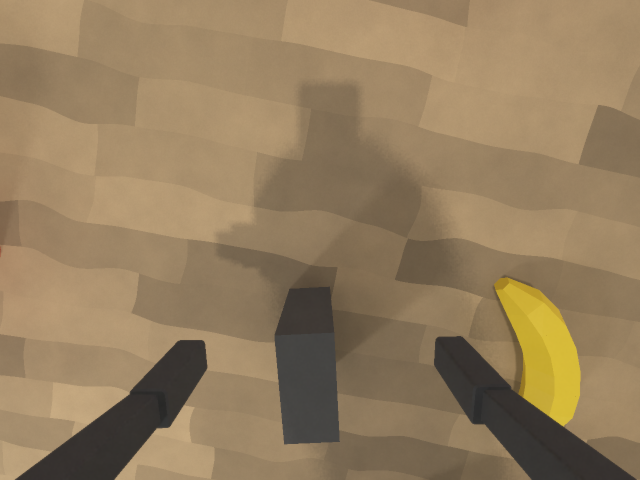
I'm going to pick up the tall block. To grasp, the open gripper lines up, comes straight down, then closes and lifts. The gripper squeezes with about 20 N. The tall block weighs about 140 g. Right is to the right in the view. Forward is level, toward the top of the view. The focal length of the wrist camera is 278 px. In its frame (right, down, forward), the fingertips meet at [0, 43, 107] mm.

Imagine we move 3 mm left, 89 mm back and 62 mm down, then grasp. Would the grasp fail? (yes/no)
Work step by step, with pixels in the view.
Open fingertips: [249, 423] and [381, 421]
Their height above the table: 47 mm
Way in: clear.
Between the pads: nothing. They close 4 mm to the side of it.
Answer: yes
